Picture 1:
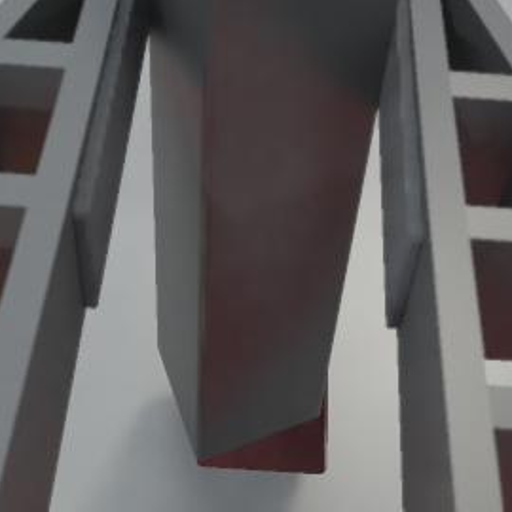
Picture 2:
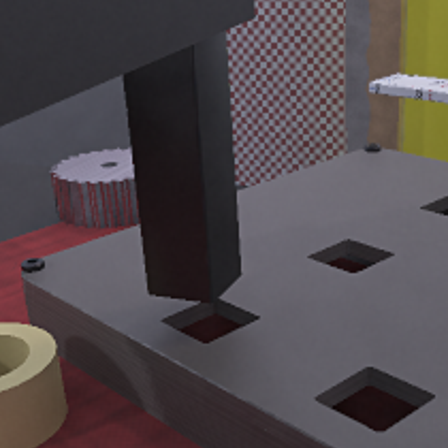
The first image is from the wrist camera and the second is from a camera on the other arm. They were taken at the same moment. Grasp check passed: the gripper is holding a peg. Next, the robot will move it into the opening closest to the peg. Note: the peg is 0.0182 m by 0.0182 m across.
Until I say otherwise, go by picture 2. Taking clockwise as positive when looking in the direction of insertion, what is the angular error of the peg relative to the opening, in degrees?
-24.4°

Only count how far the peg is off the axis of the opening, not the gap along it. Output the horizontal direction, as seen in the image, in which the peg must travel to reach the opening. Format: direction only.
right

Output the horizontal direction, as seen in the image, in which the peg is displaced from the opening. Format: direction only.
left

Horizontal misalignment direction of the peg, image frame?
left

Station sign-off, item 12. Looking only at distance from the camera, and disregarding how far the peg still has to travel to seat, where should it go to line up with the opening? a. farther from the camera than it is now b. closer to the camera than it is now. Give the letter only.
b
